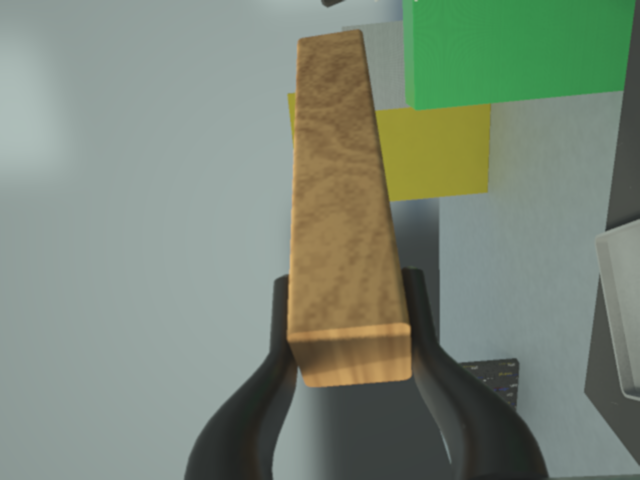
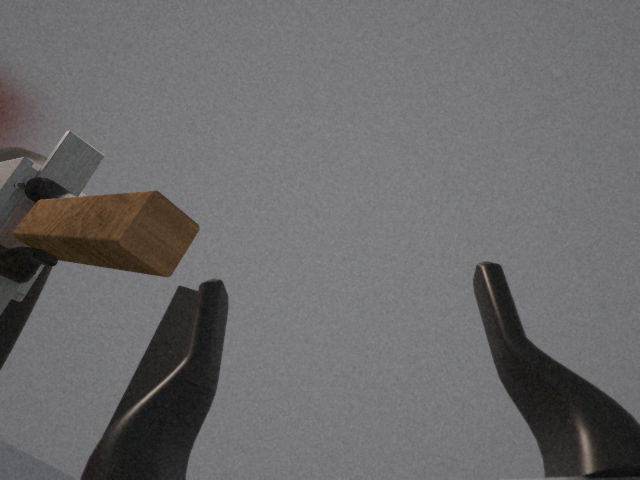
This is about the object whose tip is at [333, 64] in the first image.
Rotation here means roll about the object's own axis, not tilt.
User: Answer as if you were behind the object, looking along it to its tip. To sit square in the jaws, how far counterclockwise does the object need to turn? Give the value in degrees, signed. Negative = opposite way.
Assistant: -4
